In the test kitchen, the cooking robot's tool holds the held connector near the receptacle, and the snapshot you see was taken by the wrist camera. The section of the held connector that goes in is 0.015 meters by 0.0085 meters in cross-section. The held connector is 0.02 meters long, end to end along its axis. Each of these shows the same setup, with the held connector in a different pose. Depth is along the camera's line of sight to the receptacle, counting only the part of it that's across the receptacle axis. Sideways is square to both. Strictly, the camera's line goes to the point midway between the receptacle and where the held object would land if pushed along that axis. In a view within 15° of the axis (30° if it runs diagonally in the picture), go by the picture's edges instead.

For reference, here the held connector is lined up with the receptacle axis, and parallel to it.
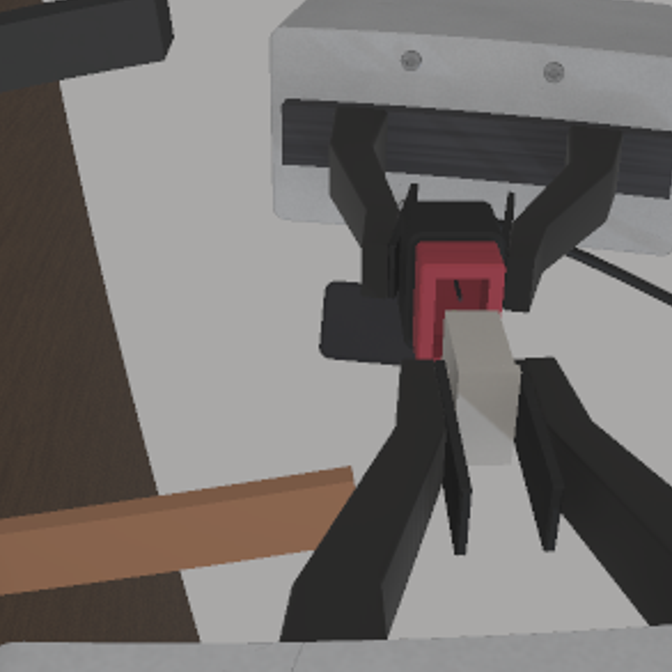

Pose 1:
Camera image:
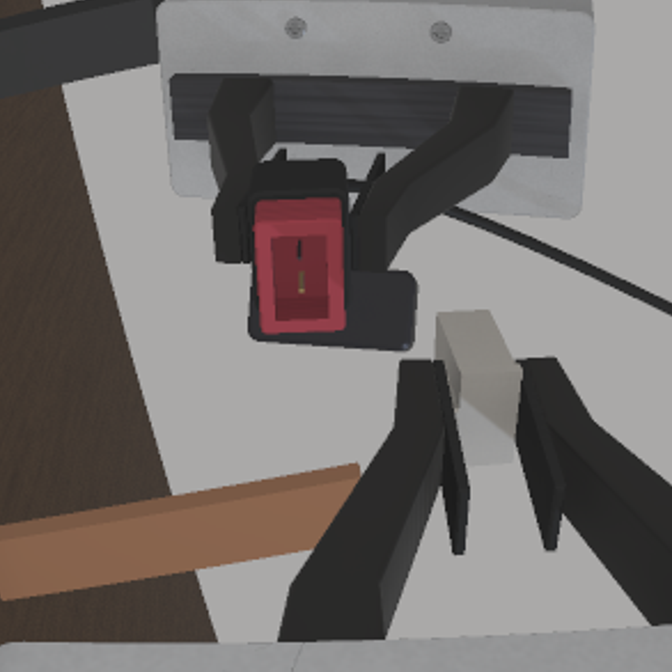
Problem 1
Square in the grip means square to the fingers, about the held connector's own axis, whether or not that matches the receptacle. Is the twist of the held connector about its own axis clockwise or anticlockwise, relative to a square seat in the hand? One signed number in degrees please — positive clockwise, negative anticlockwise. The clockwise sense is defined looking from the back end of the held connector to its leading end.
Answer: 0
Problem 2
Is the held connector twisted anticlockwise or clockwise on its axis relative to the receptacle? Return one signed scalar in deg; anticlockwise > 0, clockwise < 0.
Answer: -2
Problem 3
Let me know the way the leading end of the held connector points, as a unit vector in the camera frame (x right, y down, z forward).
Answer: [-0.15, -0.54, 0.83]
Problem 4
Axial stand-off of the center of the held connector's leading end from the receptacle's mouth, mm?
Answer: 9 mm

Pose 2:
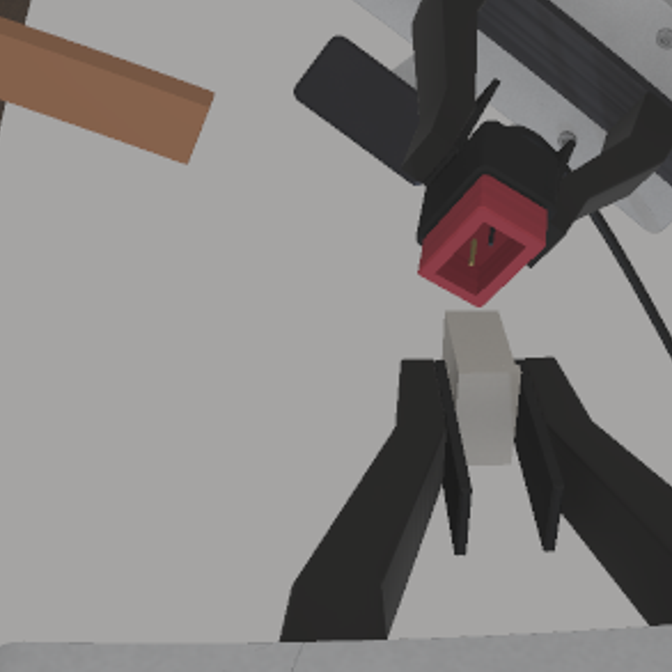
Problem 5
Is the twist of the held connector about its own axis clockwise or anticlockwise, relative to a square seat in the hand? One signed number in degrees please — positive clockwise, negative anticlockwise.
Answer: 0
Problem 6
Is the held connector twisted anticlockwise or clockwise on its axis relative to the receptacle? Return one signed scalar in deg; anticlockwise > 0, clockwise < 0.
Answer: 30
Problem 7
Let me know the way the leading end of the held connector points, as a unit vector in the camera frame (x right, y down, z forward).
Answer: [-0.07, -0.54, 0.84]
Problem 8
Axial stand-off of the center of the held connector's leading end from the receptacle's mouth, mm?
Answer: 21 mm

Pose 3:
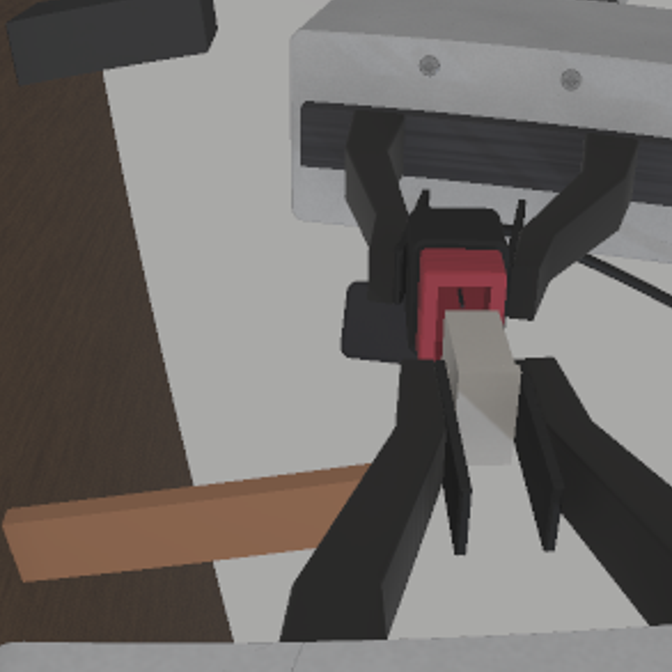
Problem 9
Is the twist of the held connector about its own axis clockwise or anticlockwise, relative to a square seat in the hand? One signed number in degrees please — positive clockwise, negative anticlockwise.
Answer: 0
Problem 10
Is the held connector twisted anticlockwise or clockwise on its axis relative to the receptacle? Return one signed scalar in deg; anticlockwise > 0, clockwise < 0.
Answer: 0
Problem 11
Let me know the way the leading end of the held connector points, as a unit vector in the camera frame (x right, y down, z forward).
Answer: [-0.07, -0.54, 0.84]
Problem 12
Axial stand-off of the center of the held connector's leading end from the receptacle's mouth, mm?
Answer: 11 mm

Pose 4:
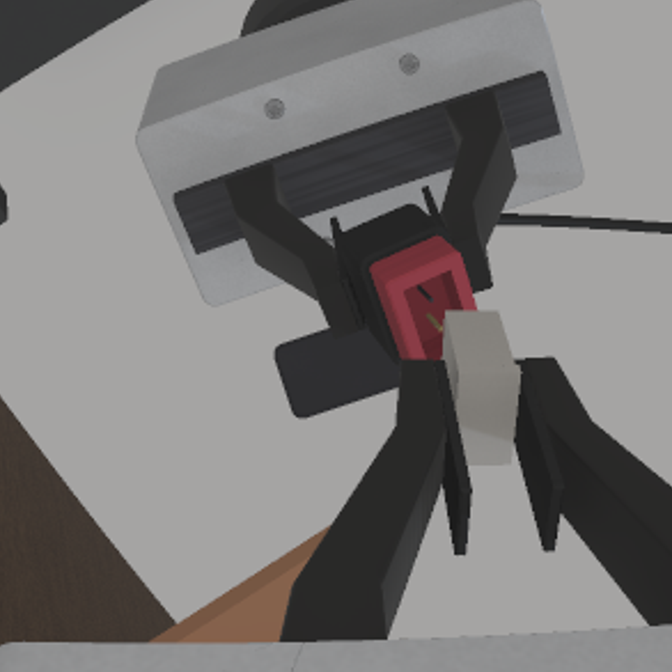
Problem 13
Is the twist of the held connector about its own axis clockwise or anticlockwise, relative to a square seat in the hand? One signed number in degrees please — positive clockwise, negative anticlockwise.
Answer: 0
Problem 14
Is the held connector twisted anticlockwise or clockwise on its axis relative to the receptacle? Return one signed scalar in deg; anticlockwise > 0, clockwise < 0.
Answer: -18
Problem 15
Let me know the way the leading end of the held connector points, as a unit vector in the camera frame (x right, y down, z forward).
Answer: [-0.07, -0.54, 0.84]
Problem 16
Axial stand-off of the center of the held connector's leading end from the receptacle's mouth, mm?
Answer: 13 mm

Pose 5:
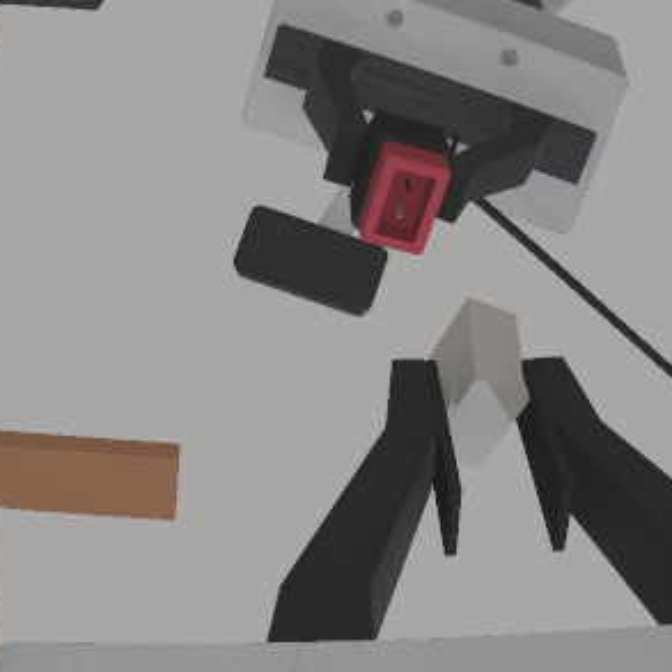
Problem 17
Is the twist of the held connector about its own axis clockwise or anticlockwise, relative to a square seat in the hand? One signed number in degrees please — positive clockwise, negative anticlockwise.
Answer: 23
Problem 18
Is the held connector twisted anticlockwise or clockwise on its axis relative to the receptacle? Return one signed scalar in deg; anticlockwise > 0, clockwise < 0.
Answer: -7
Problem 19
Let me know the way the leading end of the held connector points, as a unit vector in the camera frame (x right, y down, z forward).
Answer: [0.00, -0.68, 0.73]
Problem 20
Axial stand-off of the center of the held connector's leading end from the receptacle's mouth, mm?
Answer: 60 mm

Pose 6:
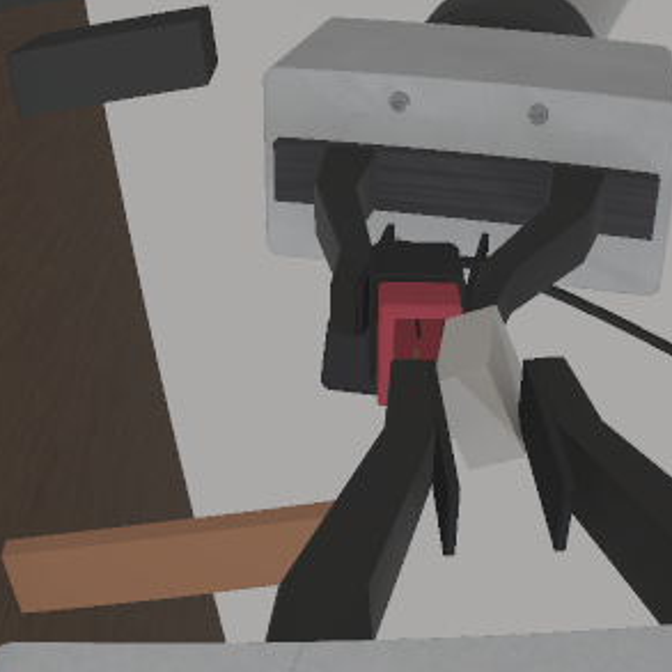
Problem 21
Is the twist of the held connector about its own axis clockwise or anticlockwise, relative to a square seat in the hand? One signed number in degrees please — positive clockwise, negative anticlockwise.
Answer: -25
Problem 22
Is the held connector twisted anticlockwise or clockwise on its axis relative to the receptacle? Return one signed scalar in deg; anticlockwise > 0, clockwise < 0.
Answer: 24
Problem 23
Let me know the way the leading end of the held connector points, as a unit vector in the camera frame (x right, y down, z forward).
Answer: [0.15, -0.55, 0.82]
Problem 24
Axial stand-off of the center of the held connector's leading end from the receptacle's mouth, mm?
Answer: 12 mm
